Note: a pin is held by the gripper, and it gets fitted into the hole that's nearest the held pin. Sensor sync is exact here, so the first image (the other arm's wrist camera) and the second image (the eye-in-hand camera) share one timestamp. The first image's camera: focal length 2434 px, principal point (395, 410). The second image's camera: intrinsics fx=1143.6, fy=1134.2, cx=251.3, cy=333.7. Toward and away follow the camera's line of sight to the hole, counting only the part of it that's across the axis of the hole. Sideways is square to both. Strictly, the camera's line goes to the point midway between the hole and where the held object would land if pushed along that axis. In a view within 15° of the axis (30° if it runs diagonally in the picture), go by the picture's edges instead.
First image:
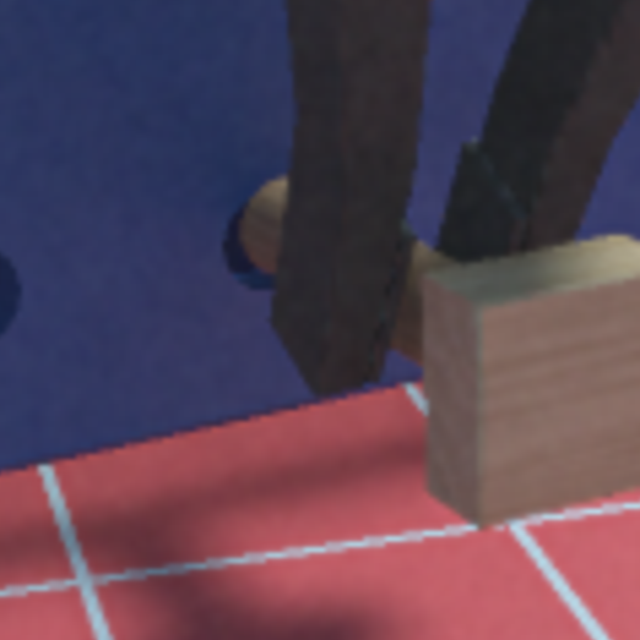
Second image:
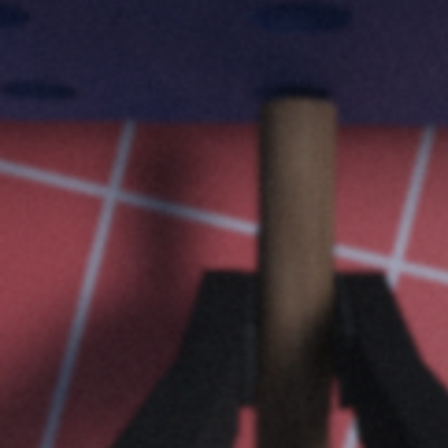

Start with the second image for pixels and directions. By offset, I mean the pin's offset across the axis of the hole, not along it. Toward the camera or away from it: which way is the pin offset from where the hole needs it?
Toward
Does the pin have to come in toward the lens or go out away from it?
out
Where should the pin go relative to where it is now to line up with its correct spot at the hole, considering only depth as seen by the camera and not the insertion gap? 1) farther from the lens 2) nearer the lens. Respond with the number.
1
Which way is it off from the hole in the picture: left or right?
Right
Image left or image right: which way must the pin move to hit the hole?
Image left
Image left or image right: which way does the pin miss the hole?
Image right
